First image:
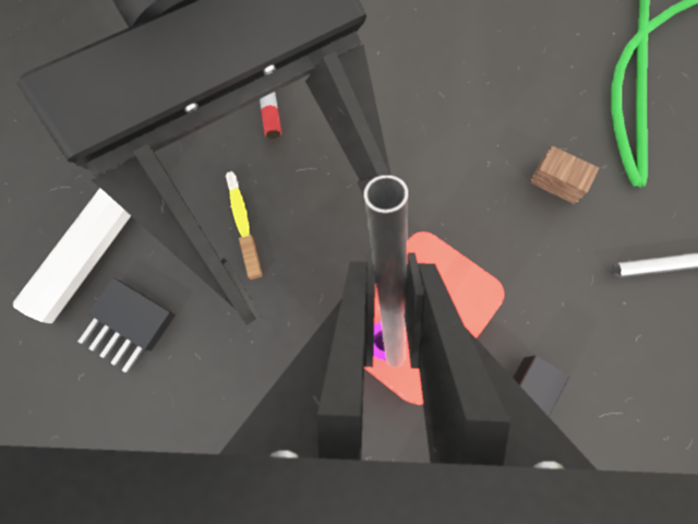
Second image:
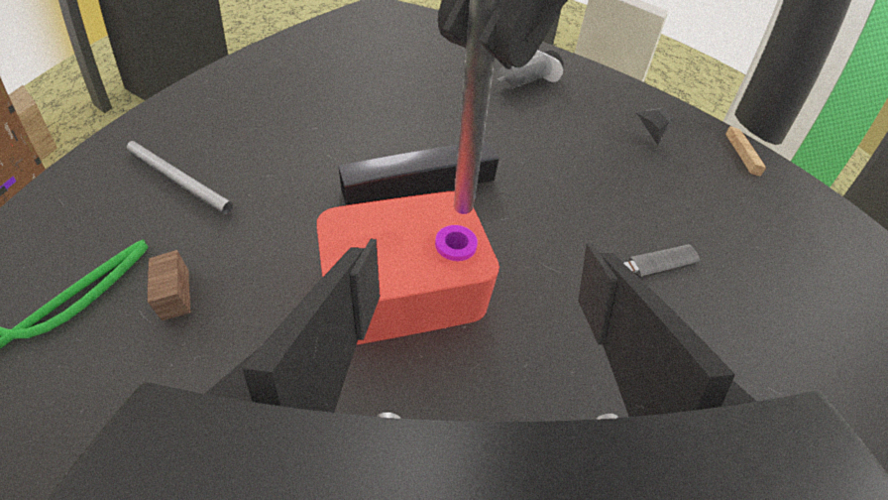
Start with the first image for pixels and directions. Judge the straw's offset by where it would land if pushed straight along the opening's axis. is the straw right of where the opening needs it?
yes
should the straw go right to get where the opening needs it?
no
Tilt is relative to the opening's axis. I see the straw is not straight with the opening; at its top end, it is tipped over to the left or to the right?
It is tipped to the left.
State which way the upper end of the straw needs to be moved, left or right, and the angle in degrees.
Right, 4 degrees
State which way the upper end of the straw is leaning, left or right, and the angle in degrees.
Left, 4 degrees
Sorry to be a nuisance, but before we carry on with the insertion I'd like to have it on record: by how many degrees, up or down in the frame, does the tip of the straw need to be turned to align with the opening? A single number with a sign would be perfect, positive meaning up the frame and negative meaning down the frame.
+10°
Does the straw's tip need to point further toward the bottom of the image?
No
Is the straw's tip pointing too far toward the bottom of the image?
Yes
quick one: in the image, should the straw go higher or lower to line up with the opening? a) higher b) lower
a
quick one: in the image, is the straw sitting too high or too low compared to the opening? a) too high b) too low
b
